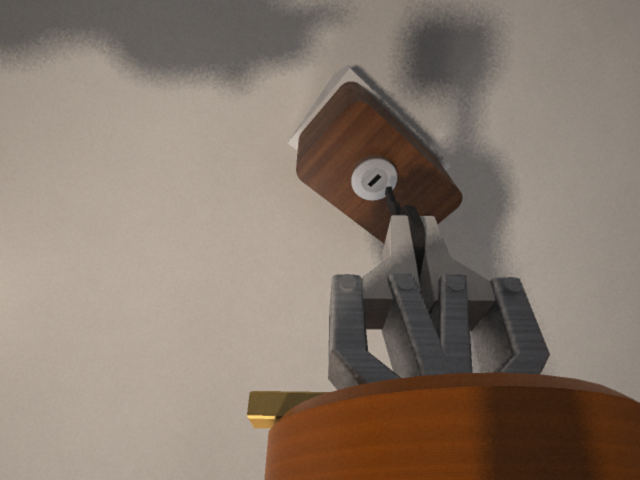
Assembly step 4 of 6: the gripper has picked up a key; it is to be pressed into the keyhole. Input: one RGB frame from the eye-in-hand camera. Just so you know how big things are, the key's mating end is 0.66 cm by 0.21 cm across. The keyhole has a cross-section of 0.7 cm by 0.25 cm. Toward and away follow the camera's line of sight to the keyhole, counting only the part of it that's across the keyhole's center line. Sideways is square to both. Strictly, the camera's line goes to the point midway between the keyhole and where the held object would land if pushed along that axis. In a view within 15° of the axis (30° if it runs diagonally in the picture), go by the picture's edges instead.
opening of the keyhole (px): (374, 180)
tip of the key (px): (387, 189)
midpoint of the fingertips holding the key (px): (407, 234)
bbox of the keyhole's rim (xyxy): [367, 173, 381, 187]
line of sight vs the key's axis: 26°
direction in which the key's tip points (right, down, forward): [0.00, -0.52, 0.85]
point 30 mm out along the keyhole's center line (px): (384, 213)
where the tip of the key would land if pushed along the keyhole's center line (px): (382, 173)
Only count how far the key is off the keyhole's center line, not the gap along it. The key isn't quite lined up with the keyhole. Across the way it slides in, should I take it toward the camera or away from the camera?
away
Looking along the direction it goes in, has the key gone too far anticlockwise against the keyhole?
Yes
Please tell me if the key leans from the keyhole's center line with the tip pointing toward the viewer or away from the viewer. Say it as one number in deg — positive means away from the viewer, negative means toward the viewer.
4
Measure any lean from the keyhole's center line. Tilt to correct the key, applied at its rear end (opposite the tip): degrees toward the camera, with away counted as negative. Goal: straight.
-4°
